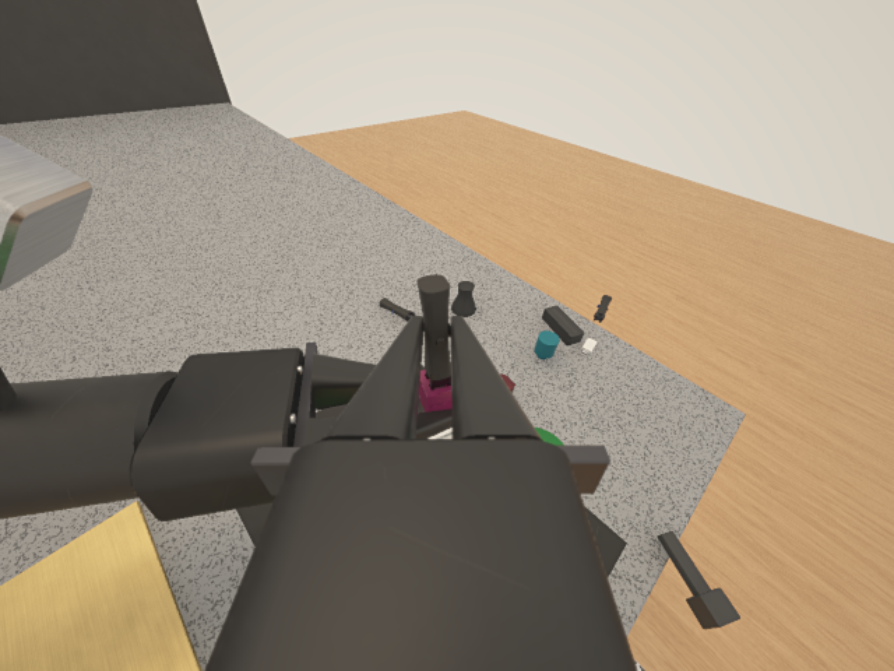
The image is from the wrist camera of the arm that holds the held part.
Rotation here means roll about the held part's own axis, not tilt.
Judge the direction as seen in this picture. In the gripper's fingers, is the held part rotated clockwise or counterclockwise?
counterclockwise
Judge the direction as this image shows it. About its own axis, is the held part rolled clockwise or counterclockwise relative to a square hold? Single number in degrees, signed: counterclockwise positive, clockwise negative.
19
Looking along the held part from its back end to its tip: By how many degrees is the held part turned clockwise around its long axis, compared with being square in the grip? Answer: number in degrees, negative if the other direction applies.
-19
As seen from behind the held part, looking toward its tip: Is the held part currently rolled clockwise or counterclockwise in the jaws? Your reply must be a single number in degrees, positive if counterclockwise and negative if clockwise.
19
